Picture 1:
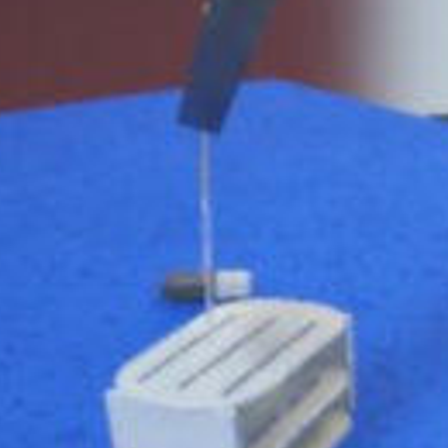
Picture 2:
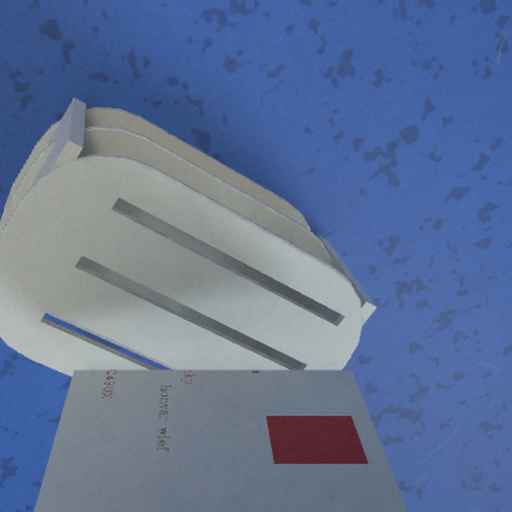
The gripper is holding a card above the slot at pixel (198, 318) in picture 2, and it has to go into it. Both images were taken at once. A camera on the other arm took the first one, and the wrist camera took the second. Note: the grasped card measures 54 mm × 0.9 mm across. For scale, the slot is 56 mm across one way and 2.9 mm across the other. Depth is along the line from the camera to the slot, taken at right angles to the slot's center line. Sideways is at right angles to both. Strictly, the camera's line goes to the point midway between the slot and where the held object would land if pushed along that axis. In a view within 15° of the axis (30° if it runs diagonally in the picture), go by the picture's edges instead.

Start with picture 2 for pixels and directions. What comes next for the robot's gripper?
Tilt the card's rear end 6.7° right and 4.4° away from the camera, pivoting on its leading end. Roll it 32.5° clockwise, as seen from its rear end. Shift the card 5 mm towards the camera. Then slide it straight in.
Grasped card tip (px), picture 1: (209, 319)
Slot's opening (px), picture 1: (230, 350)
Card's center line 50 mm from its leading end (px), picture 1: (205, 142)
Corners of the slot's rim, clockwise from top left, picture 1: (174, 388), (271, 317), (279, 318), (183, 389)
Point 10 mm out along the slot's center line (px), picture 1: (227, 317)
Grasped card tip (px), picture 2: (212, 371)
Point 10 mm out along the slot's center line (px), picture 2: (205, 347)
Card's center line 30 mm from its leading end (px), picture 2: (219, 488)
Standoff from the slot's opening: 11 mm
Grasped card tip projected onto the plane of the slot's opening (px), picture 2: (204, 339)
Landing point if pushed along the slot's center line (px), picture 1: (213, 353)
